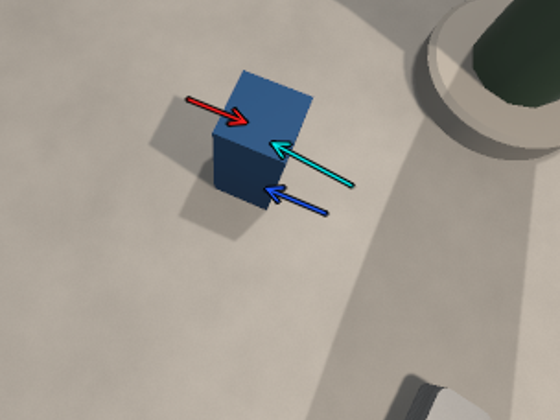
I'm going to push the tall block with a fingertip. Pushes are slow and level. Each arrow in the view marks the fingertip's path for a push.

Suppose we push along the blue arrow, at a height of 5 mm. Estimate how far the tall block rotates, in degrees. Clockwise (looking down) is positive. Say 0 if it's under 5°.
24
